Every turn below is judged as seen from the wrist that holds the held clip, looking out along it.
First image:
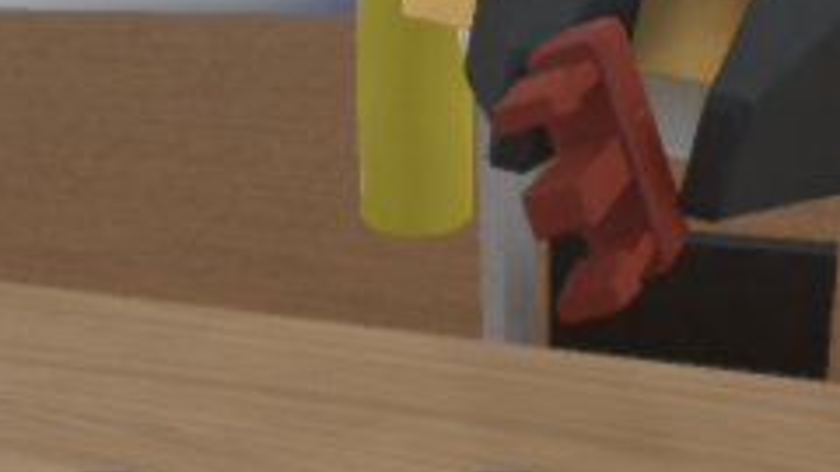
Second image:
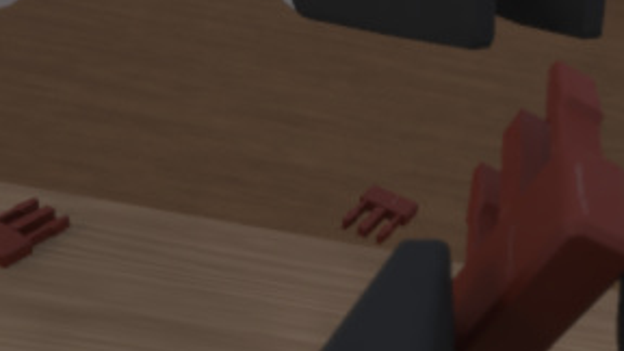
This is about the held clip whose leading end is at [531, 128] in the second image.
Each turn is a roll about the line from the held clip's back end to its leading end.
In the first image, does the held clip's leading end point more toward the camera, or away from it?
toward

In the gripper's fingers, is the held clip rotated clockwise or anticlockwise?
clockwise

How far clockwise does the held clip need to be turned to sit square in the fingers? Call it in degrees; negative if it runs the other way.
-31

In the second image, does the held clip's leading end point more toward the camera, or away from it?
away
